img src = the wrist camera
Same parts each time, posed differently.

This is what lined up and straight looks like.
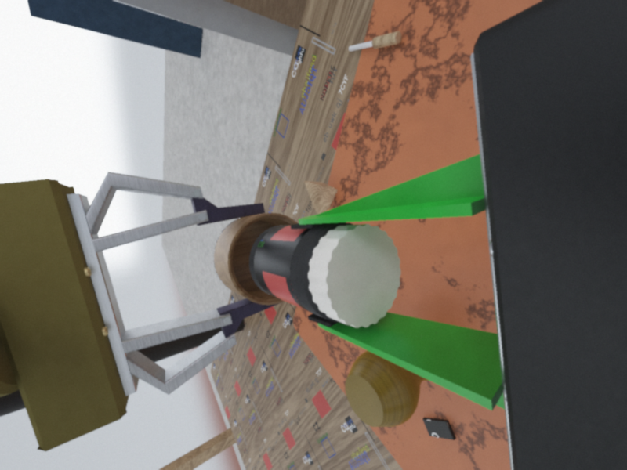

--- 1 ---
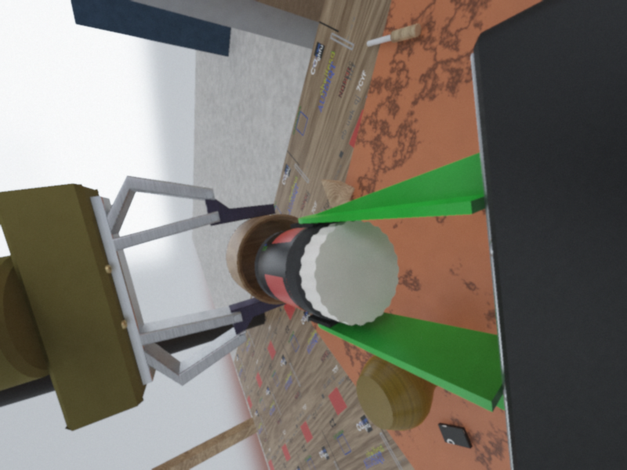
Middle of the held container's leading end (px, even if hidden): [287, 265]
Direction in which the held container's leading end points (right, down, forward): [-0.47, 0.06, 0.88]
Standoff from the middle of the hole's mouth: 10.5 mm

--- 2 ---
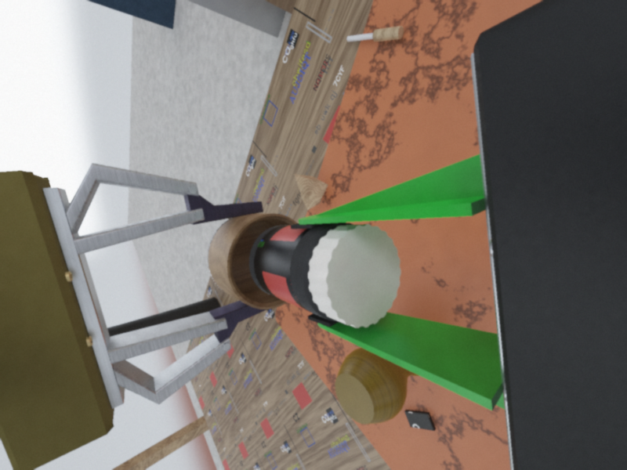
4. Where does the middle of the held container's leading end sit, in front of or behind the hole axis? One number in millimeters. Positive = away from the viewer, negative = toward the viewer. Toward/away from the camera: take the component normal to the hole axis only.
2.8
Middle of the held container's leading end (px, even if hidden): [281, 260]
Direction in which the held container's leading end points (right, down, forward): [-0.56, -0.01, 0.83]
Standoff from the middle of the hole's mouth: 3.6 mm

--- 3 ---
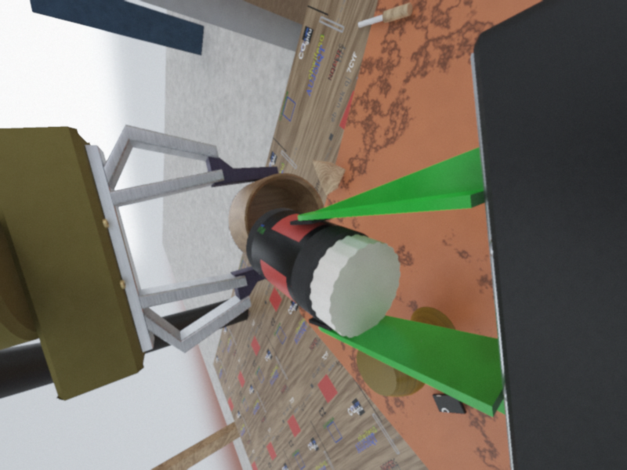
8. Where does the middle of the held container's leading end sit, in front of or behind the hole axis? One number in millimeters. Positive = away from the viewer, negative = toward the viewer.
-11.0
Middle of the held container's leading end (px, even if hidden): [278, 242]
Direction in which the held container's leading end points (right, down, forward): [-0.59, -0.25, 0.77]
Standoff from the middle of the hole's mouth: 6.0 mm

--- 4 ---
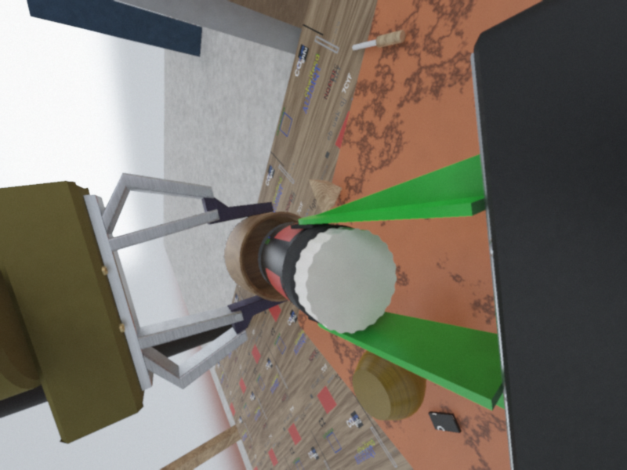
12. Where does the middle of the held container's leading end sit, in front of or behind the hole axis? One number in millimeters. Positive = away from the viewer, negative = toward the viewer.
-0.4
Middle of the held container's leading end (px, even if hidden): [291, 256]
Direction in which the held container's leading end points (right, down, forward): [-0.40, -0.06, 0.91]
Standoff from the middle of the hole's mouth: 11.4 mm
